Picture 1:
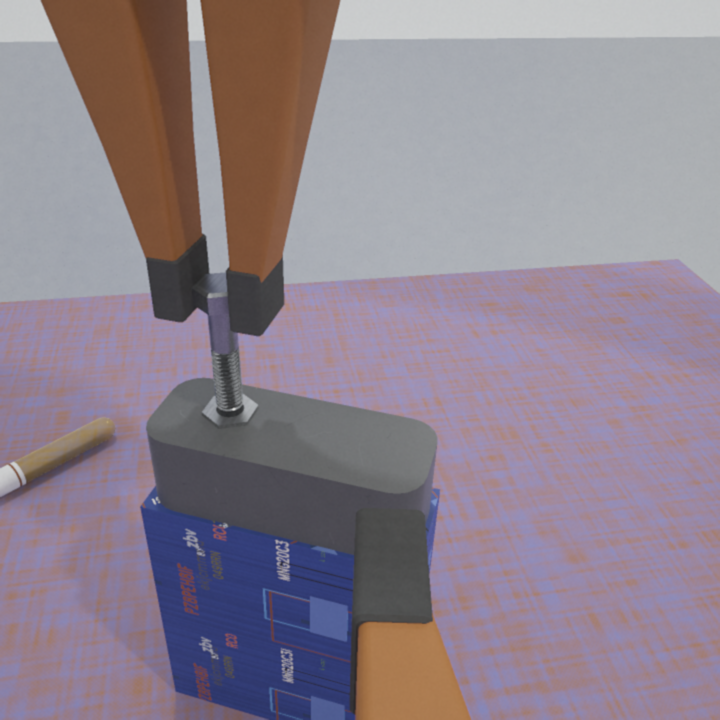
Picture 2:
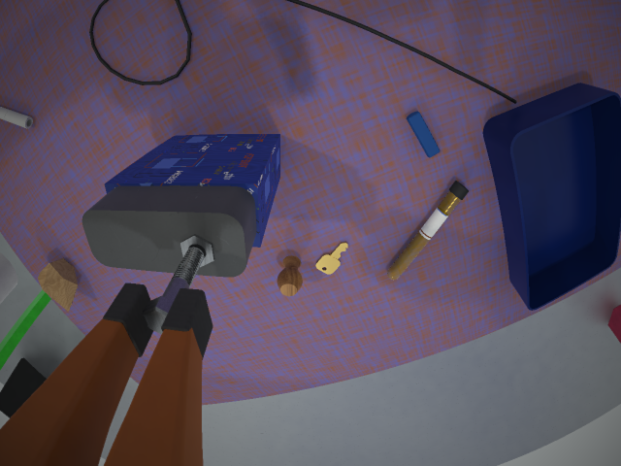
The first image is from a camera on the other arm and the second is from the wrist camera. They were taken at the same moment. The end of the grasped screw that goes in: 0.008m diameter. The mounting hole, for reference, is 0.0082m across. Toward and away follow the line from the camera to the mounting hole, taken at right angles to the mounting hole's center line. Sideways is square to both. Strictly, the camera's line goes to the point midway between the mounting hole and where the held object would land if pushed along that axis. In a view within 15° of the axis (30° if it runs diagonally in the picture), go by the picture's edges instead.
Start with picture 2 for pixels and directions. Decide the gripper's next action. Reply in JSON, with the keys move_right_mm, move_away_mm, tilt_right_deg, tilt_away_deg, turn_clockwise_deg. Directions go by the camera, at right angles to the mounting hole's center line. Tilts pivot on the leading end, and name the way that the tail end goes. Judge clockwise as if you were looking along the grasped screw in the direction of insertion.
{"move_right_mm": 0.0, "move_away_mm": 0.0, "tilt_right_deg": 0, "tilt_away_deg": 0, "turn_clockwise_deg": 0}
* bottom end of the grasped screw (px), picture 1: (229, 403)
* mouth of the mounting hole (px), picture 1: (230, 408)
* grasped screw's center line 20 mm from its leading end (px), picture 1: (224, 346)
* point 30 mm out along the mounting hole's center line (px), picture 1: (222, 320)
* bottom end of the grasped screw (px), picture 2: (195, 254)
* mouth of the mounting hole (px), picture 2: (197, 252)
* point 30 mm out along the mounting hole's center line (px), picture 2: (172, 300)
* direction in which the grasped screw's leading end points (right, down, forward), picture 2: [0.02, -0.52, 0.86]
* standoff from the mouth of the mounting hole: 1.9 mm
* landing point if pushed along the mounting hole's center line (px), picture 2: (196, 252)
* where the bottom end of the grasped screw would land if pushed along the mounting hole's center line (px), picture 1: (230, 408)
